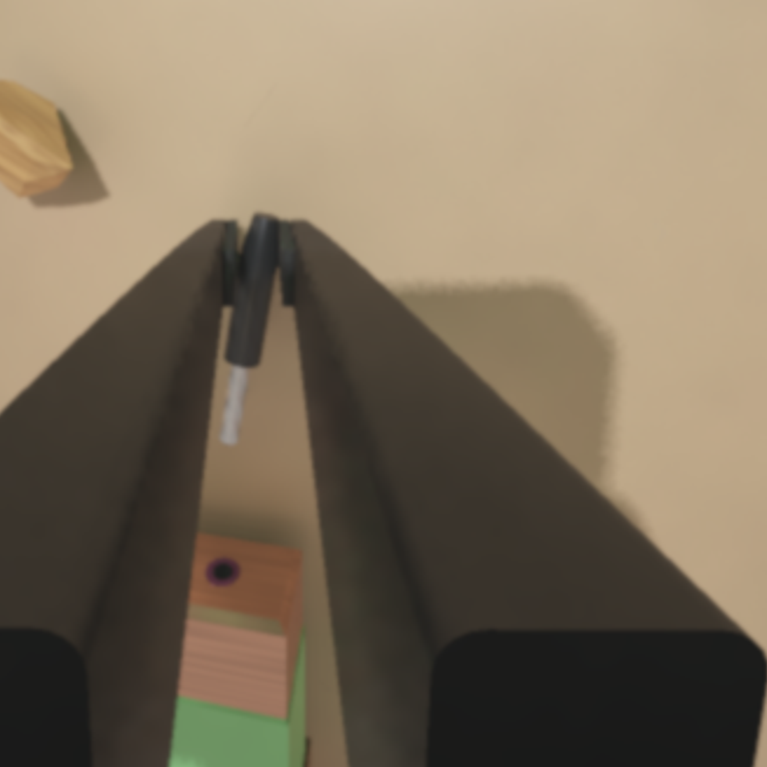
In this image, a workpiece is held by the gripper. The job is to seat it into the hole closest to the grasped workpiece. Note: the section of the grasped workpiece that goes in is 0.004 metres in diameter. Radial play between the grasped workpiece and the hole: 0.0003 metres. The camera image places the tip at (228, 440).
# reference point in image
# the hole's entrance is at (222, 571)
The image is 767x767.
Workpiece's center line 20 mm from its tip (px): (243, 350)
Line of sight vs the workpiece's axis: 58.7 degrees
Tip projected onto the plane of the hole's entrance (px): (231, 568)
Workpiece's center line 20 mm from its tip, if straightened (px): (226, 351)
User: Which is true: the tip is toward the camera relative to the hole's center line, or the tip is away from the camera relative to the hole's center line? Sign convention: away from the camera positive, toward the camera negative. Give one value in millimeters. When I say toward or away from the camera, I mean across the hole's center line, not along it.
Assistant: 0.8
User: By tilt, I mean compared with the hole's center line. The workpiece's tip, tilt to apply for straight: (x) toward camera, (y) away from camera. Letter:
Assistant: y
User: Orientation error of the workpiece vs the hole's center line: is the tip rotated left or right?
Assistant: Left
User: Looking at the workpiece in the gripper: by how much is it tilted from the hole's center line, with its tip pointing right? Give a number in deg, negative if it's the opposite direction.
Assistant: -10.1
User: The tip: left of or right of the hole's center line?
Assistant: Right
